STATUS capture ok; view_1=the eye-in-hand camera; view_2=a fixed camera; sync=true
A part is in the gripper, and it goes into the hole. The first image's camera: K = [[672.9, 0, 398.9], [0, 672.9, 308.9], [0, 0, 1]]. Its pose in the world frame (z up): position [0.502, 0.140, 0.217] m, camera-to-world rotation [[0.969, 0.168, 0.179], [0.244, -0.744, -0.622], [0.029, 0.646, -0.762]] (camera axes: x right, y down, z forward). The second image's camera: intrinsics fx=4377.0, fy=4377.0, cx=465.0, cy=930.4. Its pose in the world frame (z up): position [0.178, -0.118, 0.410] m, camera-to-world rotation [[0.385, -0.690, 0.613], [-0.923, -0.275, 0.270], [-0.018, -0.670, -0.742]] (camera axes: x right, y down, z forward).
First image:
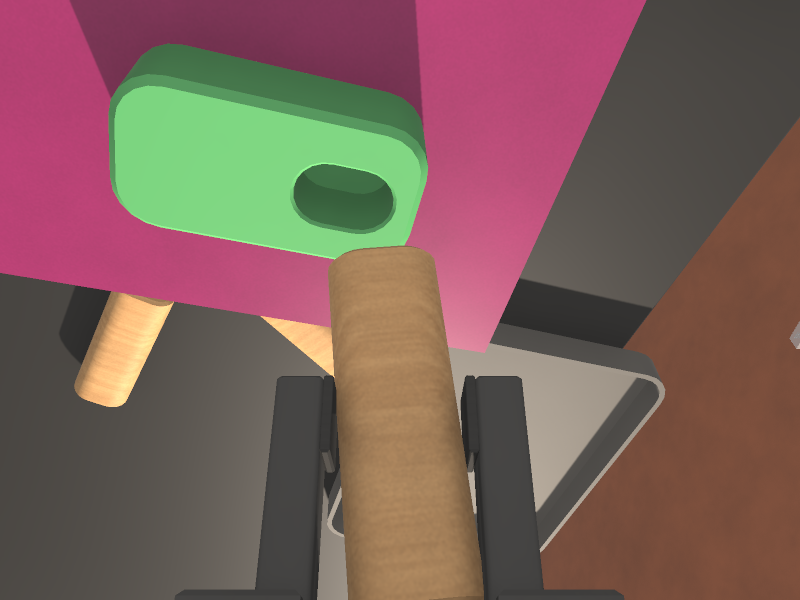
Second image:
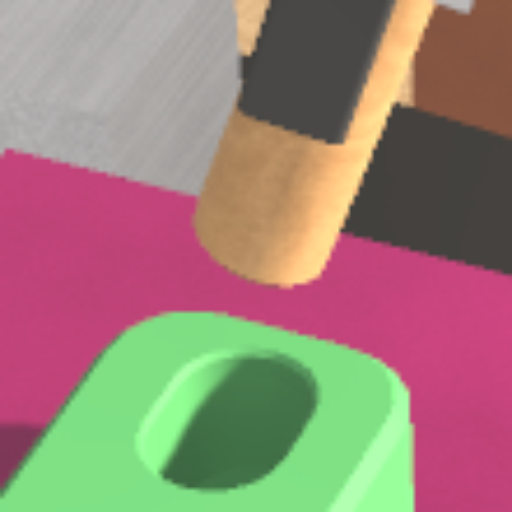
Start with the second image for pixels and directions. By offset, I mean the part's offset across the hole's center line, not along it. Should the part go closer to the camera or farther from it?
Closer
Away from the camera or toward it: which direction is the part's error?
Away from the camera.
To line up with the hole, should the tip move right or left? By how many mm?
Left, 5.4 mm
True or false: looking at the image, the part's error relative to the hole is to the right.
True
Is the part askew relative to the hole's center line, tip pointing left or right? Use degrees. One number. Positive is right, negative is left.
-21
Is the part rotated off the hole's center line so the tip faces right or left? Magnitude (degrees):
Left, 21 deg
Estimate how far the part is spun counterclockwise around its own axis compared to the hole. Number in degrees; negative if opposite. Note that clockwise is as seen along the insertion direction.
14
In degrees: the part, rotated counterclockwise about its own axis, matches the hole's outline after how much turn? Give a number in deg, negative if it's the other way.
-14
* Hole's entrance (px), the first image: (343,199)
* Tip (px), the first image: (381,264)
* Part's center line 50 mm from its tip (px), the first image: (406,498)
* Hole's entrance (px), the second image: (228,417)
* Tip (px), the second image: (262,226)
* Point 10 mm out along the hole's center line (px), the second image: (223,350)
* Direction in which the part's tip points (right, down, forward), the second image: [-0.34, 0.65, 0.68]
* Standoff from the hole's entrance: 21.0 mm
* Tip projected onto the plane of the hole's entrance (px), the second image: (272,370)
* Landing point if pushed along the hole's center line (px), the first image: (380,211)
